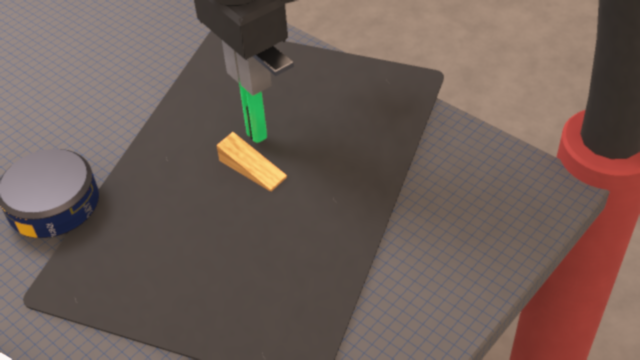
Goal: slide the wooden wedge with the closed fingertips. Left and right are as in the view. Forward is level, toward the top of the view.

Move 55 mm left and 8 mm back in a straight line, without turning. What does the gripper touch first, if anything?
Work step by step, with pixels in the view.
Path of the gripper's tip: (257, 135) to (200, 143)
Height above the table: 10 mm to 10 mm
After 13 mm, a finger hits the wooden wedge at (240, 139).
Answer: The wooden wedge
